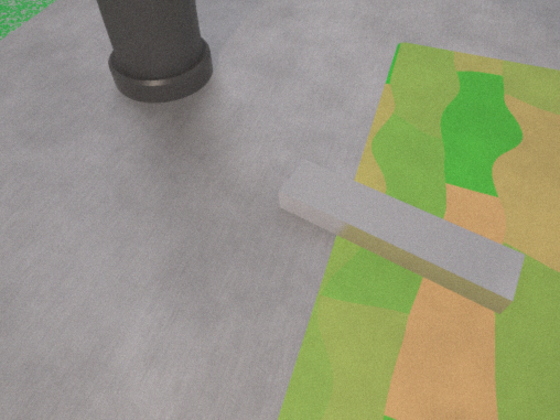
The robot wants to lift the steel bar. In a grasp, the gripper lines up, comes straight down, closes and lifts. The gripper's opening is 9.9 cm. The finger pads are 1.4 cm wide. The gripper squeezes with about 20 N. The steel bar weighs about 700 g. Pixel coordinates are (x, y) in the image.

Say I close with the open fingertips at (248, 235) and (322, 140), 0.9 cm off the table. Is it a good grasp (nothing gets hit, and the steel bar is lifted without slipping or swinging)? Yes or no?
No
